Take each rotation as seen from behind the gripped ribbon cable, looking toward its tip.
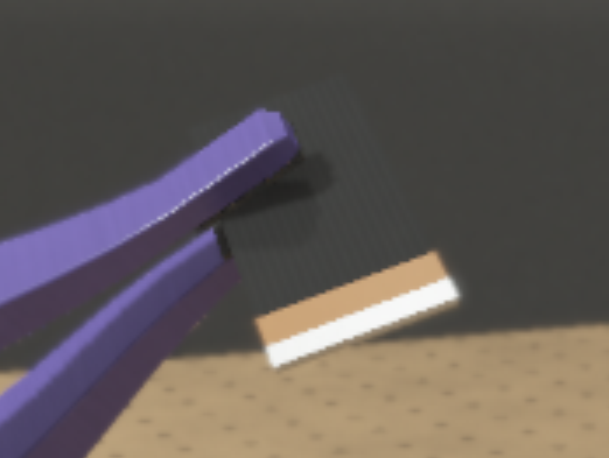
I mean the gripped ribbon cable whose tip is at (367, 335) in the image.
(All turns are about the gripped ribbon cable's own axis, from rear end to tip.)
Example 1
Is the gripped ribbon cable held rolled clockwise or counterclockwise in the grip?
counterclockwise
